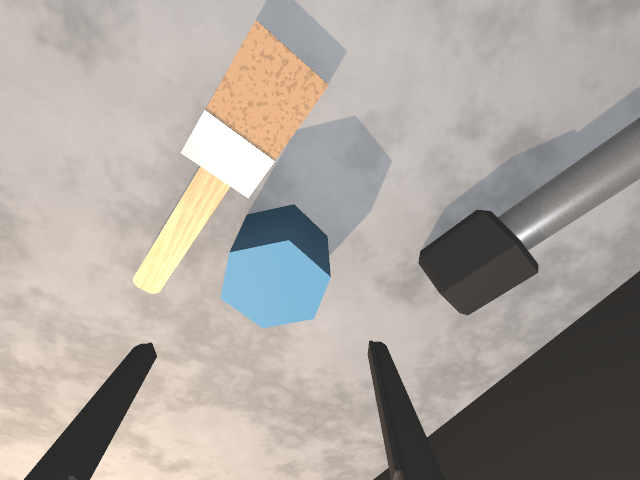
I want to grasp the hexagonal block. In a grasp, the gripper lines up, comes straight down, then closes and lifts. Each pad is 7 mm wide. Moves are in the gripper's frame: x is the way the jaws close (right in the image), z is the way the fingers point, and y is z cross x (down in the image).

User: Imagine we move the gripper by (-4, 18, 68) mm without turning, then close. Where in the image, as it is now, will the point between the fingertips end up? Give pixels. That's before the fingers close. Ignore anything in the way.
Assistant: (275, 274)

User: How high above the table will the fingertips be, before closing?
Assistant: 29 mm

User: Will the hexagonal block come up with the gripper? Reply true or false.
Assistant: true

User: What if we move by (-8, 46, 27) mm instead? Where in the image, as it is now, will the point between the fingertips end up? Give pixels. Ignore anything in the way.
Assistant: (261, 369)

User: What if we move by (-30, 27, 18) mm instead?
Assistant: (205, 358)

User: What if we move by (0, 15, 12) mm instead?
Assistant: (270, 351)

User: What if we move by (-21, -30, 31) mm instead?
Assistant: (212, 229)
